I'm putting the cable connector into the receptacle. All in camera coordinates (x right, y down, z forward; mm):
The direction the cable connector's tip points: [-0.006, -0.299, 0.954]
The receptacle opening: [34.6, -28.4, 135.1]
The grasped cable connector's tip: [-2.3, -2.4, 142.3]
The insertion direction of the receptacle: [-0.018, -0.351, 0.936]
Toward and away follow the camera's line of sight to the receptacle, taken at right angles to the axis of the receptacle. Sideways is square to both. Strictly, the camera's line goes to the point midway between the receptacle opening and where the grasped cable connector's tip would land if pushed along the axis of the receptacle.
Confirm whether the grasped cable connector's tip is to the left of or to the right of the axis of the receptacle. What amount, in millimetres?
Left, 45.3 mm
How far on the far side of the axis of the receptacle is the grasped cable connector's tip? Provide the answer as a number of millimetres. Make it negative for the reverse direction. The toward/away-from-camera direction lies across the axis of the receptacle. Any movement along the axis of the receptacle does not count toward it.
+6.0
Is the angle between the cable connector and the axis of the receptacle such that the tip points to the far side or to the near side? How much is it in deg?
Far side, 3°
